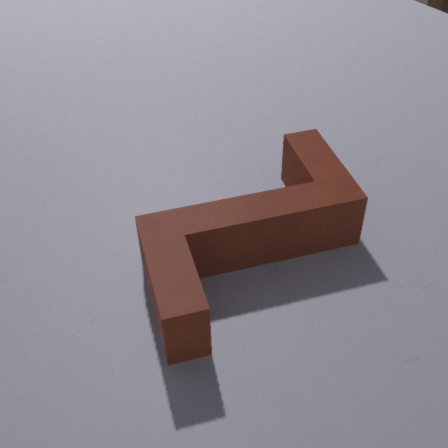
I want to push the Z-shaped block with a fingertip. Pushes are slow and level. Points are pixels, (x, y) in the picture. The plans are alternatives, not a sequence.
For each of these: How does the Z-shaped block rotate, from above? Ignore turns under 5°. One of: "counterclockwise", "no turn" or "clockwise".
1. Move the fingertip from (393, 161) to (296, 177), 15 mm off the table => counterclockwise
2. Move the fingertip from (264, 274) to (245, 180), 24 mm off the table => no turn
